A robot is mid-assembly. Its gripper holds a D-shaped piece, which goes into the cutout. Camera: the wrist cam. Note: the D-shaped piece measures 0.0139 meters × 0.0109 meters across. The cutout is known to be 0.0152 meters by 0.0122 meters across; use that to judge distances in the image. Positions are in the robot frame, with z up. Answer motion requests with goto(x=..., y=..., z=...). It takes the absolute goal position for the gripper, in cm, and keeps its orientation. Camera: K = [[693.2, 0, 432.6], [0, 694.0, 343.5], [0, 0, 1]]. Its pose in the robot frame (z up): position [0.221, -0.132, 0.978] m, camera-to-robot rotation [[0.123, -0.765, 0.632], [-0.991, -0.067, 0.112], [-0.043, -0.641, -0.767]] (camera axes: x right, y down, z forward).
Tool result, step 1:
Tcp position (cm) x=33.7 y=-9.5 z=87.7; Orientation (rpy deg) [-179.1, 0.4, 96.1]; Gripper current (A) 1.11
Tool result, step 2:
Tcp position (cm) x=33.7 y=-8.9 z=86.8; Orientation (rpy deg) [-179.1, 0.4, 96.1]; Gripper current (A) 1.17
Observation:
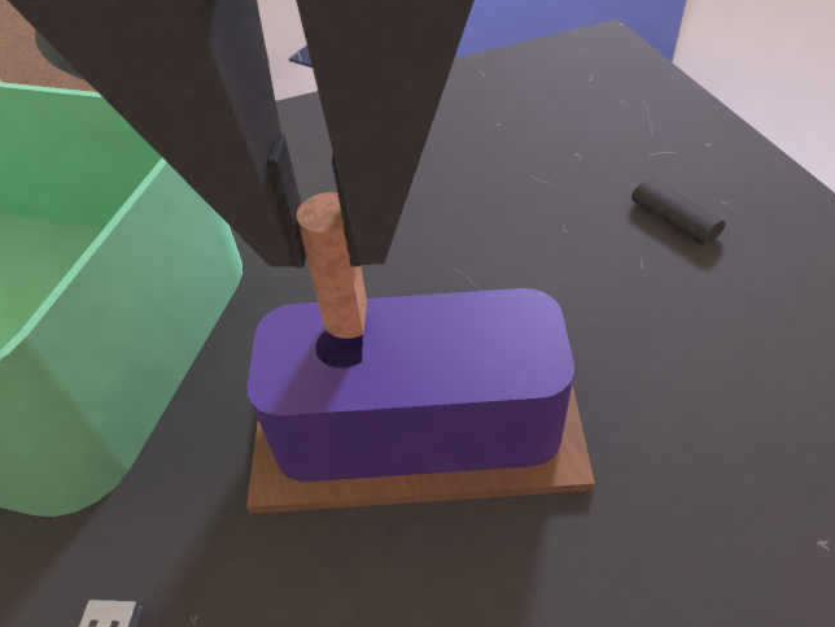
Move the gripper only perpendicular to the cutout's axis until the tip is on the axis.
goto(x=33.0, y=-8.9, z=86.8)
